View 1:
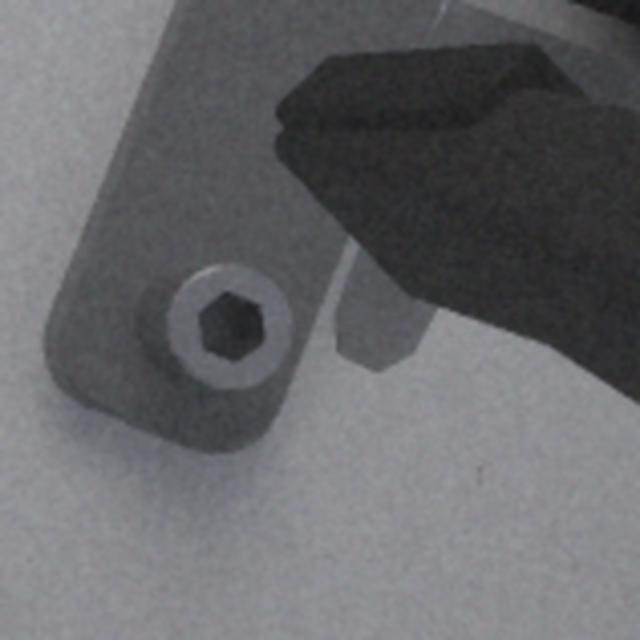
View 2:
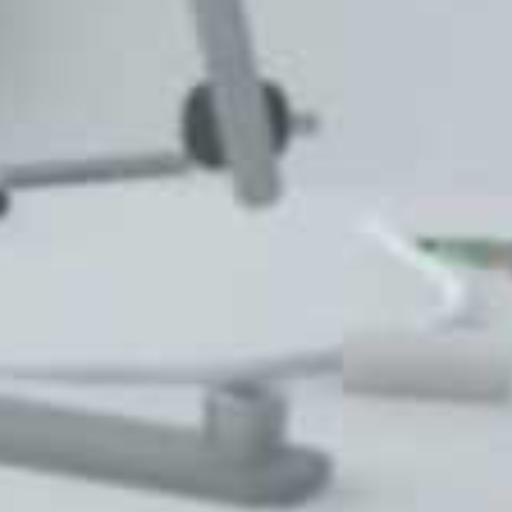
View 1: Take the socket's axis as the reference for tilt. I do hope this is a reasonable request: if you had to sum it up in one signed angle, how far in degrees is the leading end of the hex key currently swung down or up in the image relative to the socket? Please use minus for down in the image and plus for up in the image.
-15.0°

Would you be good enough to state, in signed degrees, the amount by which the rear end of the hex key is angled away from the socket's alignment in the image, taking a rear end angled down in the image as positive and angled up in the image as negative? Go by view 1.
-15.0°

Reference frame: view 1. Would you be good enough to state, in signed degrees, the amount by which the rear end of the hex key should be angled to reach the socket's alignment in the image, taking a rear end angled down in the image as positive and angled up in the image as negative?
+15.0°

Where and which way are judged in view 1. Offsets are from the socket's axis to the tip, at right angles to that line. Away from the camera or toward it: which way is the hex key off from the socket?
away

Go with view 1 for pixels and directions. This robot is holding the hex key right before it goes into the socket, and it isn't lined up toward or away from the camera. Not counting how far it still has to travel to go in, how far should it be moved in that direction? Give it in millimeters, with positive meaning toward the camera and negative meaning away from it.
+1 mm

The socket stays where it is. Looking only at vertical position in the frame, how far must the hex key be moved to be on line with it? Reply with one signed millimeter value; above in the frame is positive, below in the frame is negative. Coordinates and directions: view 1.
-1 mm

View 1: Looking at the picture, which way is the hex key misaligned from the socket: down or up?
Up

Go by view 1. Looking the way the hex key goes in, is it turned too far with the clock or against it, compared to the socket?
With it

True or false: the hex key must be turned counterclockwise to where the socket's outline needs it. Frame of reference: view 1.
True

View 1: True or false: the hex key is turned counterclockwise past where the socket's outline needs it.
False

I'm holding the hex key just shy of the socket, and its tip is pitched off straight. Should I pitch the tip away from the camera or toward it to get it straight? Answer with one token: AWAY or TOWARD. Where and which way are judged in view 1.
TOWARD

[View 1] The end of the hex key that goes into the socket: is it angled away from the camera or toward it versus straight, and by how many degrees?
Away from the camera, 20.4°
